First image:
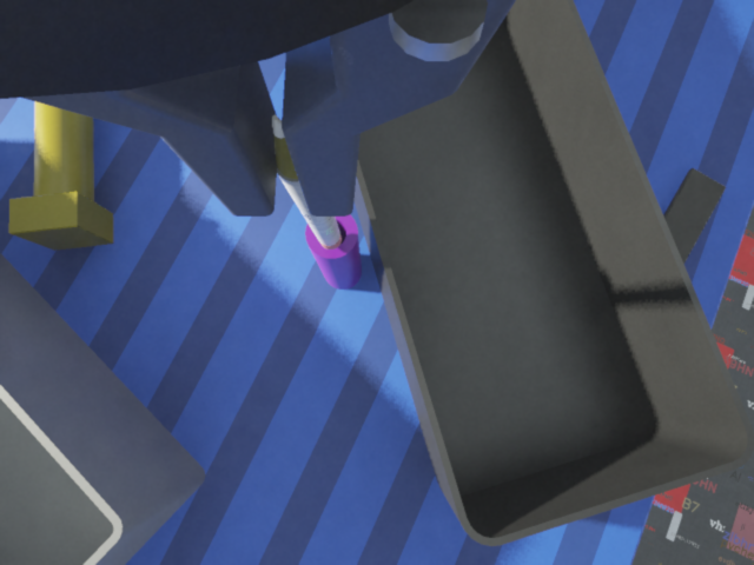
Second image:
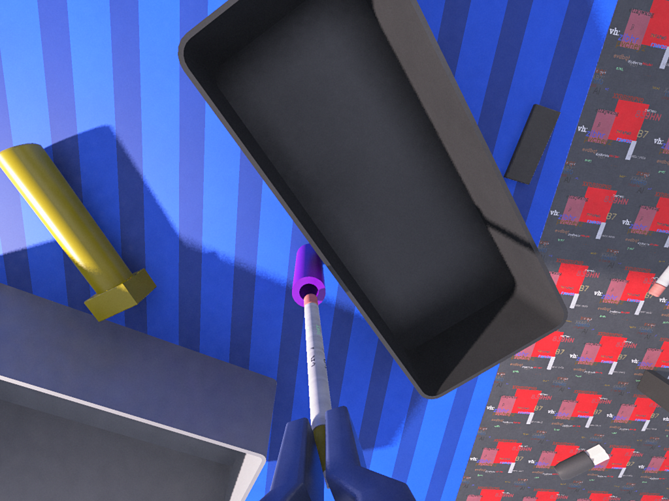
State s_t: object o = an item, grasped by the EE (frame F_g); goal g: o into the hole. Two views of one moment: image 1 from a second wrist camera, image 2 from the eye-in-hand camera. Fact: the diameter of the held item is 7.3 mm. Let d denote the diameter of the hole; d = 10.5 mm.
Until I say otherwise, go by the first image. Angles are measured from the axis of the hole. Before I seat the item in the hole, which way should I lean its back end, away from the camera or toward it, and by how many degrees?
Away from the camera, by 6 degrees.
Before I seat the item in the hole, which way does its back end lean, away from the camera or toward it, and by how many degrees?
Toward the camera, by 6 degrees.
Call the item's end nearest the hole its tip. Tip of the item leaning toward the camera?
No
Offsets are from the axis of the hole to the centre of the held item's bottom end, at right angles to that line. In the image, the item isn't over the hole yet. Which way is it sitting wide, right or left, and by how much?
Left, 1 mm
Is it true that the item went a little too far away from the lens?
No
